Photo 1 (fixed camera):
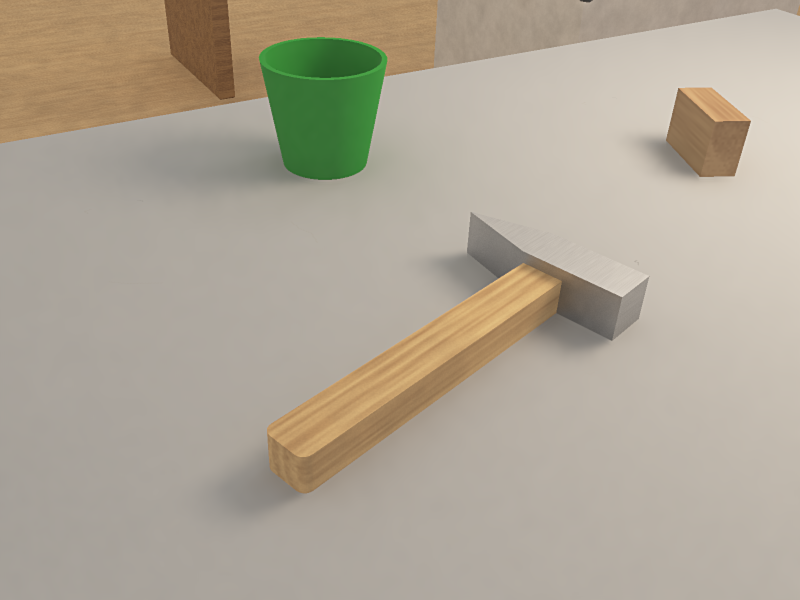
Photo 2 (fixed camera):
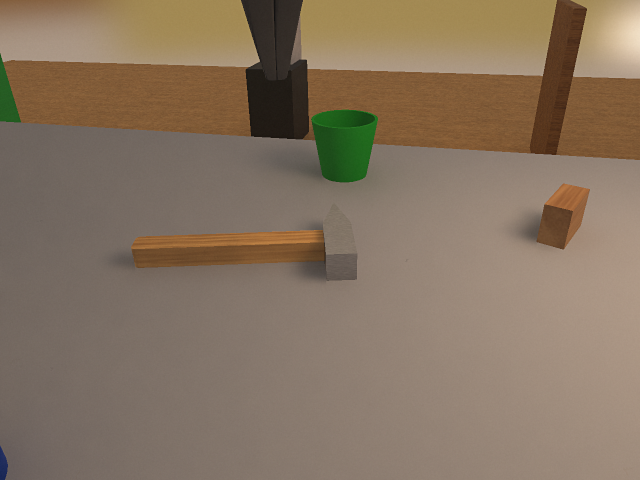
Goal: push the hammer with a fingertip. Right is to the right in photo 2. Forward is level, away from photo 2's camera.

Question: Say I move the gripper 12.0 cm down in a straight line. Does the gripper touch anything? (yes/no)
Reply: no
